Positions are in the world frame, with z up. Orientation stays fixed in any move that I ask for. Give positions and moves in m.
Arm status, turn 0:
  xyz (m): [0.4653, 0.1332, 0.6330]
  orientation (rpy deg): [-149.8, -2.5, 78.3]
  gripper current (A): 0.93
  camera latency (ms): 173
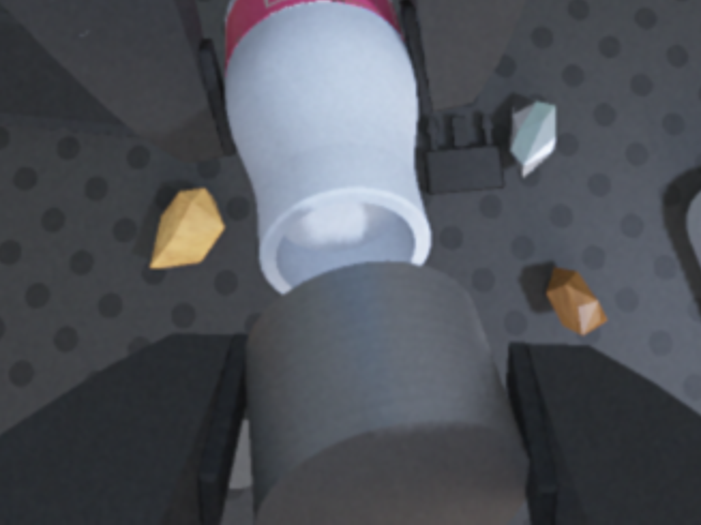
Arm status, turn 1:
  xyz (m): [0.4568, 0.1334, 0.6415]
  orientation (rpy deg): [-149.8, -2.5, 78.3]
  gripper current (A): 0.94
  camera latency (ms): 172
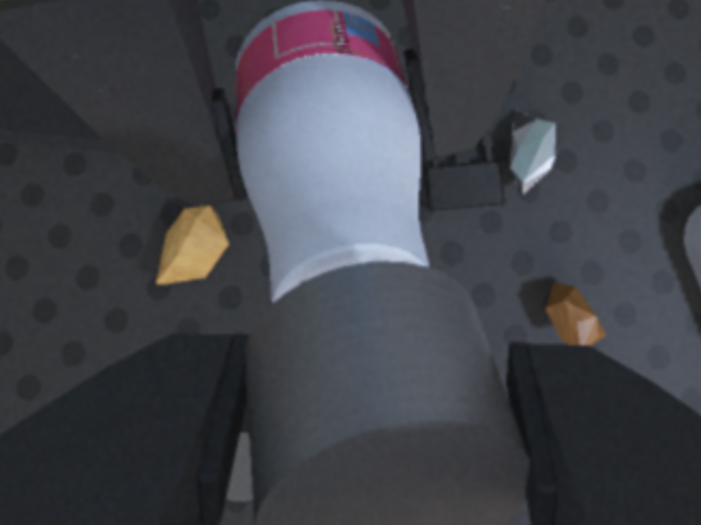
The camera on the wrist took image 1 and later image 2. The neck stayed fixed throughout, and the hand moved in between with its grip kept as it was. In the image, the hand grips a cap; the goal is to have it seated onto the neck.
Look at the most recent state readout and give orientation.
[-149.8, -2.5, 78.3]

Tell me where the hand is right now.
[0.4568, 0.1334, 0.6415]
